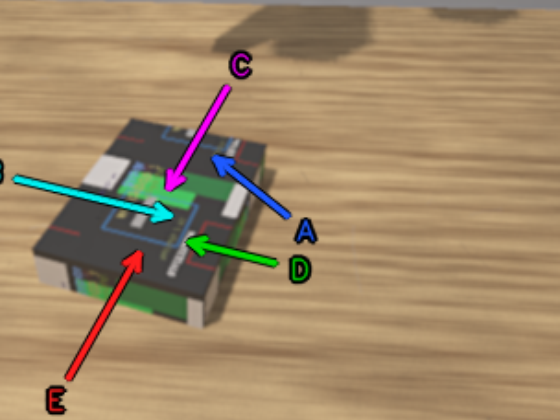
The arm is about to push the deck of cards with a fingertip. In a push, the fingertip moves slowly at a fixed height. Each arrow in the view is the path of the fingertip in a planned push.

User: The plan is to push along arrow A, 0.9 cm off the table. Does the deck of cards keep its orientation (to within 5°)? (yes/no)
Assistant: no
